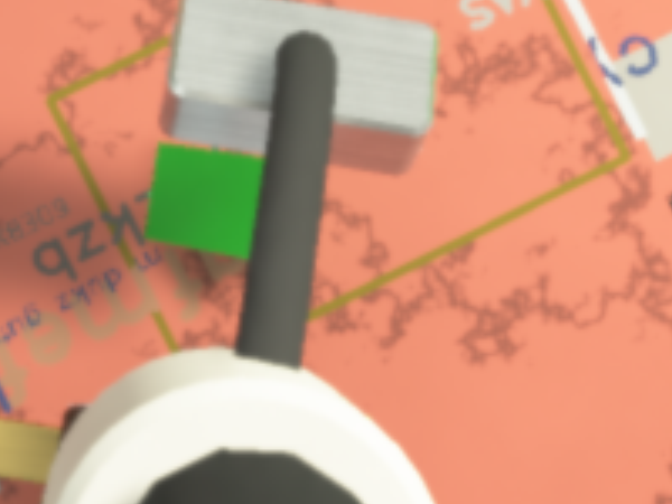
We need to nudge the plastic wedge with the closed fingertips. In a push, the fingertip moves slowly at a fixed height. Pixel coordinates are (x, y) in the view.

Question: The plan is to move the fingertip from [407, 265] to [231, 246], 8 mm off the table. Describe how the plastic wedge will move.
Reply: It slides, and turns clockwise by about 55° (seen from above).
